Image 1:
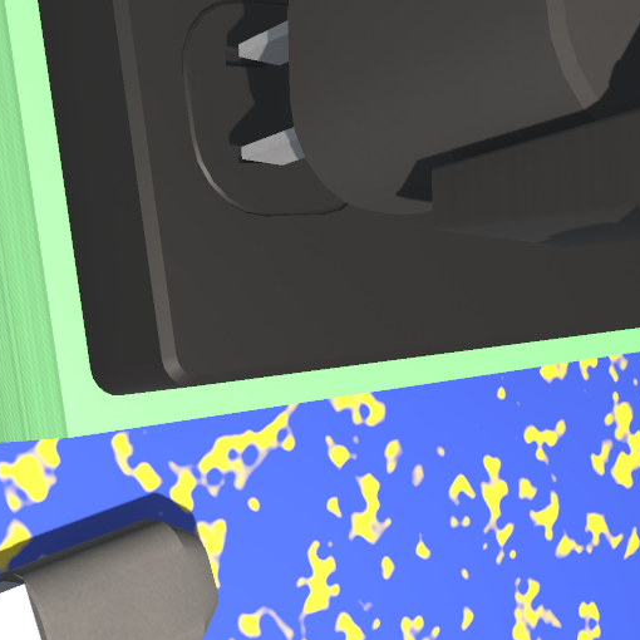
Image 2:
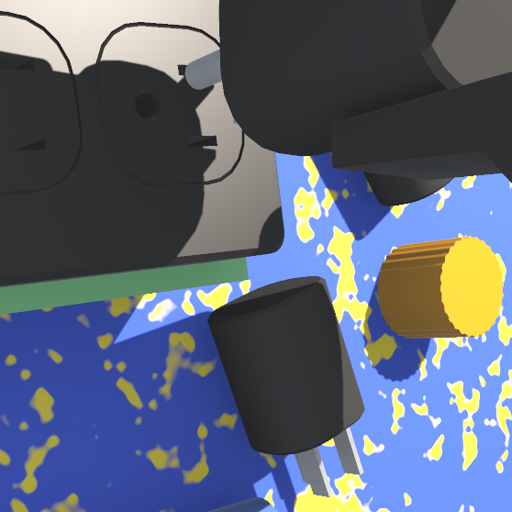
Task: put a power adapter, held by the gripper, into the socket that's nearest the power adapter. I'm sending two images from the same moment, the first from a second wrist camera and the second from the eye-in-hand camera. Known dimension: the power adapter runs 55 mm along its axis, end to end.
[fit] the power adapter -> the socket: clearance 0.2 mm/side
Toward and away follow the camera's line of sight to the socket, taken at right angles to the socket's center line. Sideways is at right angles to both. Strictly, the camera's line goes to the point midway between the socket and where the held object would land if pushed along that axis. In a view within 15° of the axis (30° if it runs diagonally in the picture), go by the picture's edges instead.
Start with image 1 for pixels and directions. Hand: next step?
Turn the power adapter 7 degrees anticlockwise, as seen from its tail end. Move the power adapter 0.8 mm toward the top of the picture and 5.6 mm away from the viewer. Then guide it straight in.
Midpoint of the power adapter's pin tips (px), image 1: (291, 112)
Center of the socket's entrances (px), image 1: (282, 109)
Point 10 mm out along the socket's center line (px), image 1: (328, 90)
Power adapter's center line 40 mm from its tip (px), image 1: (526, 19)
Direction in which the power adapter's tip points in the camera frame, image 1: [-0.61, 0.00, 0.79]
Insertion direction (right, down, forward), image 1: [-0.61, 0.00, 0.79]
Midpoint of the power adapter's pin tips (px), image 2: (222, 81)
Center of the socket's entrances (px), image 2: (174, 105)
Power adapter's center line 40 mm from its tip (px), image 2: (393, 12)
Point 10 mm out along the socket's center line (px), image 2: (207, 92)
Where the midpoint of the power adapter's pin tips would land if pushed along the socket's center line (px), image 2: (195, 92)
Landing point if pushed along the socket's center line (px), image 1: (254, 126)
